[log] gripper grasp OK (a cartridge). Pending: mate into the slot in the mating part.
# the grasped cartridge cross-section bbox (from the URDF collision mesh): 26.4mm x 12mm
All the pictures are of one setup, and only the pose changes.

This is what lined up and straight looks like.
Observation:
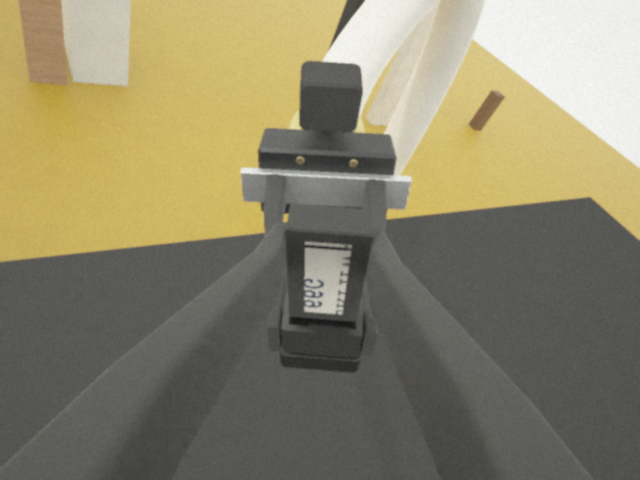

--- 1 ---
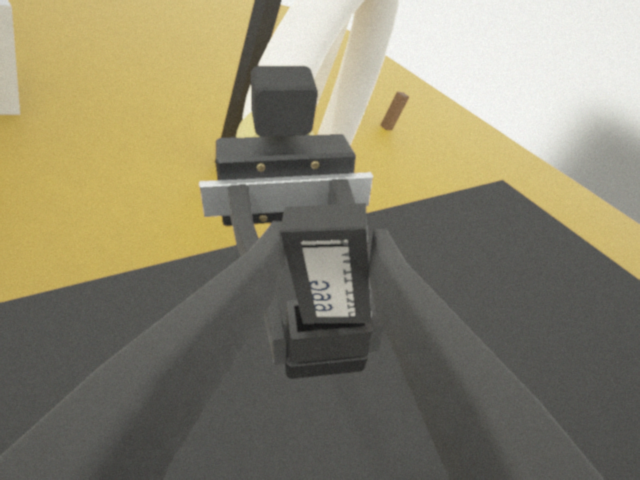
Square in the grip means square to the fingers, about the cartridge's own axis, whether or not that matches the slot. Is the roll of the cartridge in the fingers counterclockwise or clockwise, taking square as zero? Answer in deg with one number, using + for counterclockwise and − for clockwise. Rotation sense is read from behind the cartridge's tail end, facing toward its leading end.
0.0
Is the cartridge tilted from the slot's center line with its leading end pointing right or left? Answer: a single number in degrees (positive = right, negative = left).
10.9
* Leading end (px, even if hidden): (337, 311)
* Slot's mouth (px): (329, 315)
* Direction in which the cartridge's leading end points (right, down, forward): [0.12, 0.71, 0.69]
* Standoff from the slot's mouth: 3 mm

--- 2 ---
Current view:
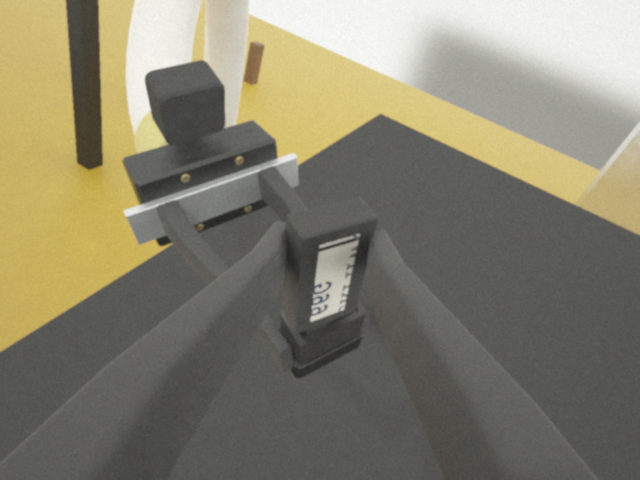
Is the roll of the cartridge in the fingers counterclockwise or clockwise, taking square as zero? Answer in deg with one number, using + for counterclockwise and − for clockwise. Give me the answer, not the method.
30.6
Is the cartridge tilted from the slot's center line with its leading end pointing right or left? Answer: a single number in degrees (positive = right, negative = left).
-0.7
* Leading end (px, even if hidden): (319, 311)
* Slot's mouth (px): (323, 311)
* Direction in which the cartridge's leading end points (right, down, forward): [-0.09, 0.72, 0.69]
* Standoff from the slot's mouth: 8 mm

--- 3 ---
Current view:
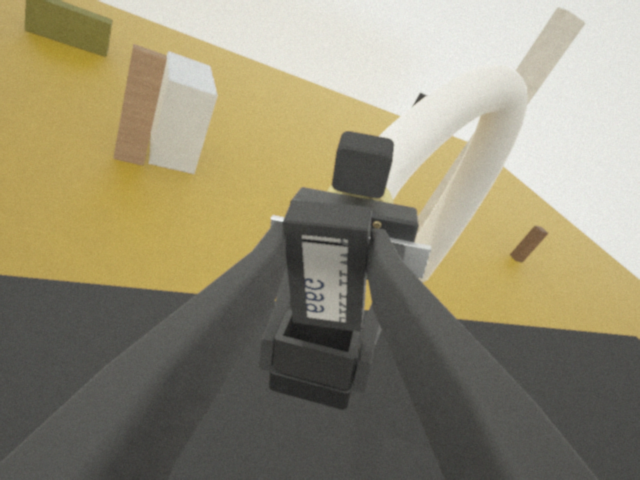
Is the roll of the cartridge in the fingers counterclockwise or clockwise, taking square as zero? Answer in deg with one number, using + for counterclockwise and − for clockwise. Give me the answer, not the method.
-7.3
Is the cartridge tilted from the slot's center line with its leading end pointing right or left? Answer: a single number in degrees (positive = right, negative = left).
6.1
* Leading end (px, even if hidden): (329, 315)
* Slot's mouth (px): (318, 332)
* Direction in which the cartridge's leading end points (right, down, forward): [0.02, 0.76, 0.65]
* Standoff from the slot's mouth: 11 mm

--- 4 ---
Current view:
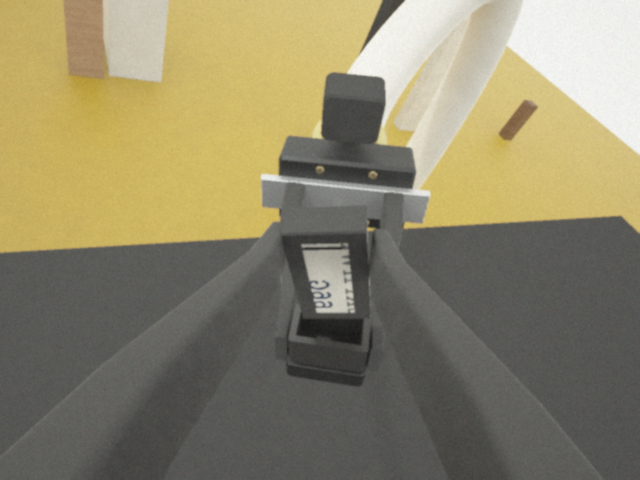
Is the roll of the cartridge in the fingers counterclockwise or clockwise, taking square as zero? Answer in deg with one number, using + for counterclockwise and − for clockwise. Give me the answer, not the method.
0.1
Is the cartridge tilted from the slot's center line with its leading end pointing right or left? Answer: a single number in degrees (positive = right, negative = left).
8.5
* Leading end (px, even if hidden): (337, 306)
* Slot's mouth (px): (330, 326)
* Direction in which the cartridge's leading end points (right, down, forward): [0.12, 0.66, 0.74]
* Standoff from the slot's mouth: 11 mm
